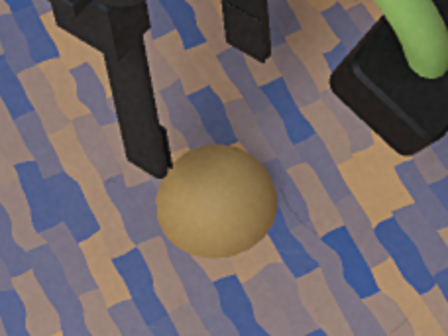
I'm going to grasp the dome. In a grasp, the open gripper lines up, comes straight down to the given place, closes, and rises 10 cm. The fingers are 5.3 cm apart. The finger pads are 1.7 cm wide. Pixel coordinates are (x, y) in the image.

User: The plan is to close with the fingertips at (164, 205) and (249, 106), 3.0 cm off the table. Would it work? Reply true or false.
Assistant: false
